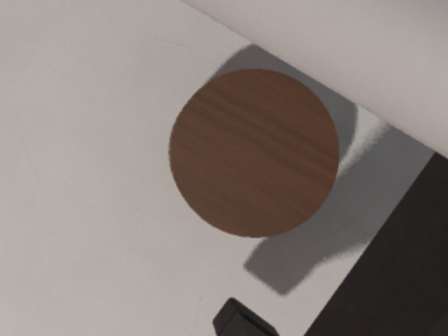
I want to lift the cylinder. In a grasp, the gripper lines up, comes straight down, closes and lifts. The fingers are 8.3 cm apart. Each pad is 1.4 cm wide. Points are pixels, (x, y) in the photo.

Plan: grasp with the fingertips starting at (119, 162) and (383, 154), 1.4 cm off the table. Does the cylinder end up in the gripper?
Yes
